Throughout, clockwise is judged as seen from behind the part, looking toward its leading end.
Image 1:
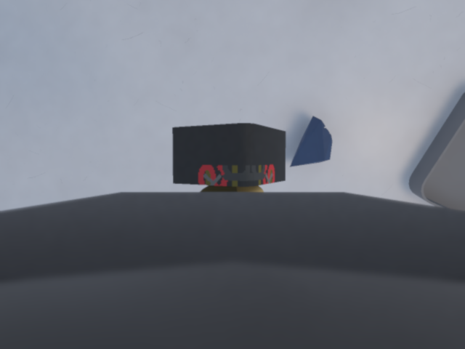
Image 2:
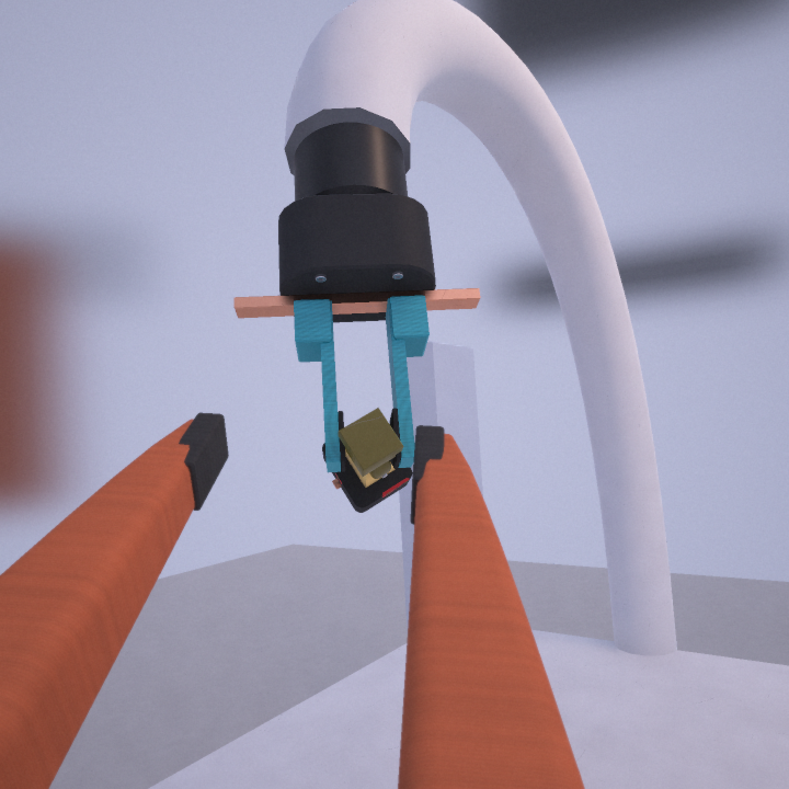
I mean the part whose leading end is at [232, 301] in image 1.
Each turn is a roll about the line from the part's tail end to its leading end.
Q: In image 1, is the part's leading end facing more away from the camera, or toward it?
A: Away
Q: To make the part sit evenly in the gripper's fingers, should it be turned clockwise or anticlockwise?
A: Anticlockwise
